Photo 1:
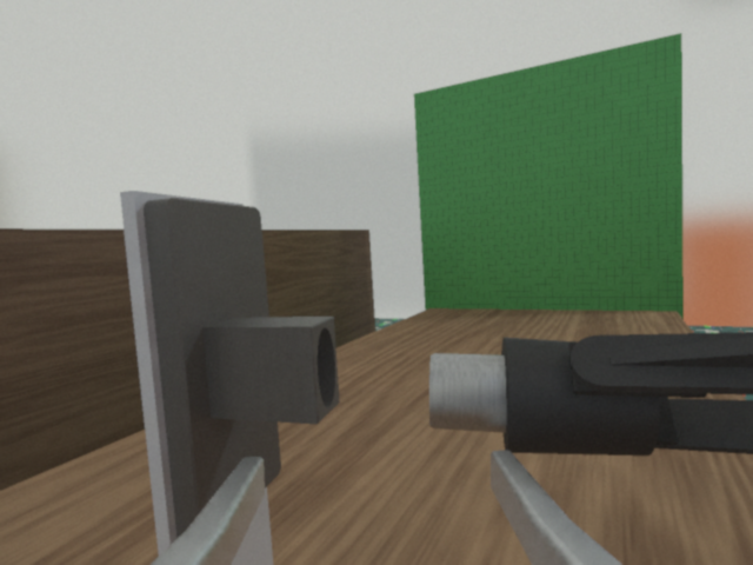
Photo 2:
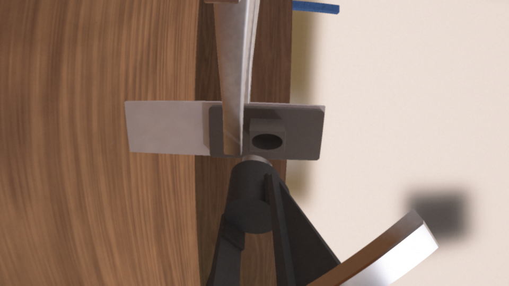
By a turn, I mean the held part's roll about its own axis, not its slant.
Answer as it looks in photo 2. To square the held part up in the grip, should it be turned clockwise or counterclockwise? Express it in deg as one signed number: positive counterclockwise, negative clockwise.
-26
